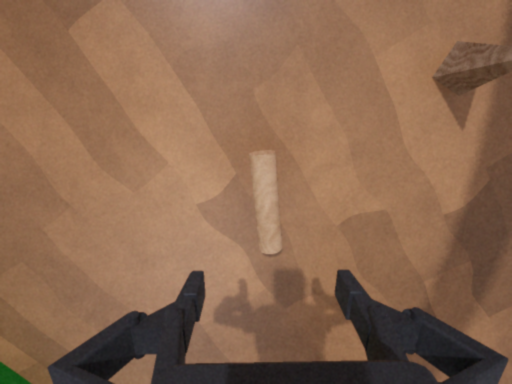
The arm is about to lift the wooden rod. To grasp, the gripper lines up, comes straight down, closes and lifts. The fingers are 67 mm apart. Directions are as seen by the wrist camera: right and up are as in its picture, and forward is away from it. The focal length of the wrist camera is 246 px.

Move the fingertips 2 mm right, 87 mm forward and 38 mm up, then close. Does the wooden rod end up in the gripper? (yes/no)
no

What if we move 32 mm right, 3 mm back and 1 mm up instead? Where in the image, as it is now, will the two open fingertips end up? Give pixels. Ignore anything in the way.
(267, 283) and (399, 282)

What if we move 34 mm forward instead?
(215, 263) and (318, 262)

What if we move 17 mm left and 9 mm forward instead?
(178, 277) and (299, 275)

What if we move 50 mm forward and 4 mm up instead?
(219, 251) and (313, 250)

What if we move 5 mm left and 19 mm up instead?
(194, 246) and (325, 245)

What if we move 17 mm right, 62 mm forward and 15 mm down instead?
(244, 273) and (331, 272)

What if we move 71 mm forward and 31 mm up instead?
(223, 211) and (306, 210)
